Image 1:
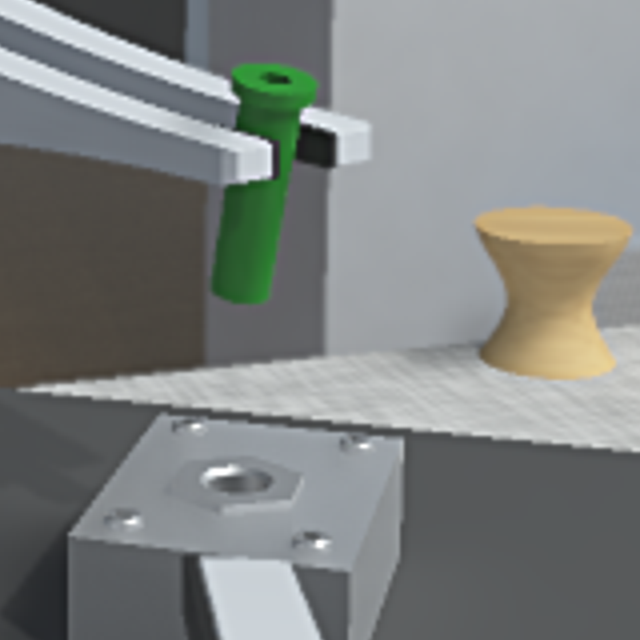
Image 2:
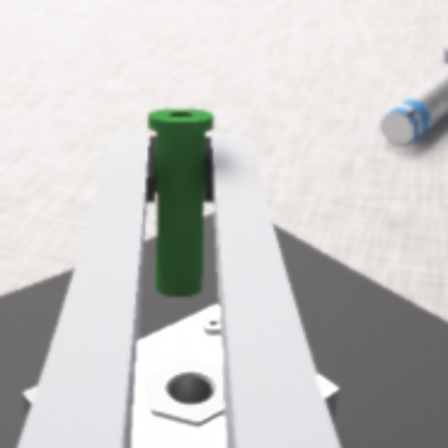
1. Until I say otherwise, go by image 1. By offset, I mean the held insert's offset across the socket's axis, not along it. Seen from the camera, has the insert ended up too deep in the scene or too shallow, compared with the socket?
Too deep
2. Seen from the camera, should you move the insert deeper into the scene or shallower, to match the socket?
Shallower
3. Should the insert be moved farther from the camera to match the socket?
No
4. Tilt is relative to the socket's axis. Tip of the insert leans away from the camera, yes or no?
Yes
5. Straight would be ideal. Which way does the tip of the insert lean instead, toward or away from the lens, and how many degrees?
Away from the lens, 10°
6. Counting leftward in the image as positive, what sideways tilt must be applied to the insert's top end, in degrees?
8°
